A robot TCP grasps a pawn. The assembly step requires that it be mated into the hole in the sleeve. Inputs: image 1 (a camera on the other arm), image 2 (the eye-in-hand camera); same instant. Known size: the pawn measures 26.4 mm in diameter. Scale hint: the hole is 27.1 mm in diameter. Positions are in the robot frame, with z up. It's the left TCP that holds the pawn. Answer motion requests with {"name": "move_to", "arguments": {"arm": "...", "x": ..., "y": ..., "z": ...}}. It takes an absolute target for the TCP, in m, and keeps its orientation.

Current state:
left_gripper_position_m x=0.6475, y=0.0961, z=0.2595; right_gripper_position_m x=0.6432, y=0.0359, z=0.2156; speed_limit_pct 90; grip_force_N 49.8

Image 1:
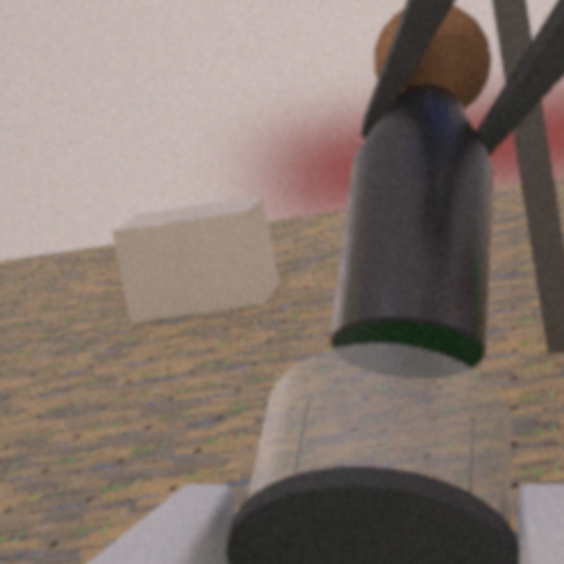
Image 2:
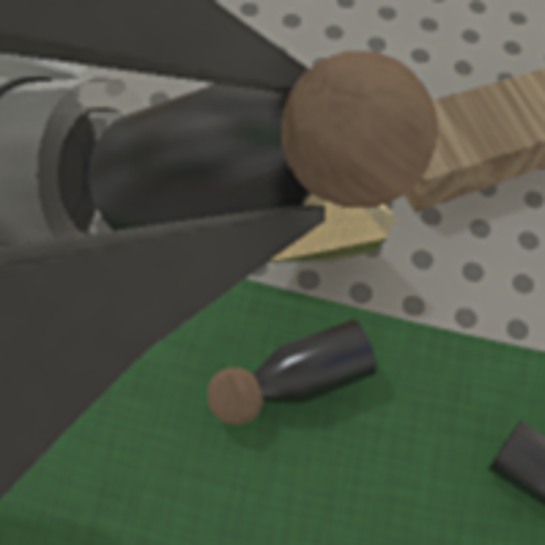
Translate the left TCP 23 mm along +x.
{"name": "move_to", "arguments": {"arm": "left", "x": 0.6705, "y": 0.0961, "z": 0.2595}}
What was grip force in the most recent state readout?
49.8 N
